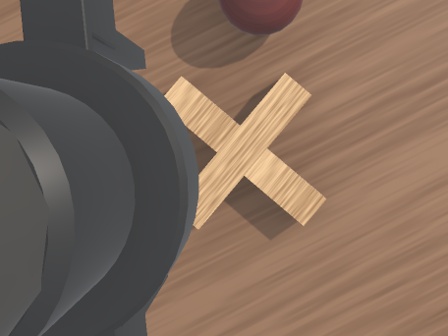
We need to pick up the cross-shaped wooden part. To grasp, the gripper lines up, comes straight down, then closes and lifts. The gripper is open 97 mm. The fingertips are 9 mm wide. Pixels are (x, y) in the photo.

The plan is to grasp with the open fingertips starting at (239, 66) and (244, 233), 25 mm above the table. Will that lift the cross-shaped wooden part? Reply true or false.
false
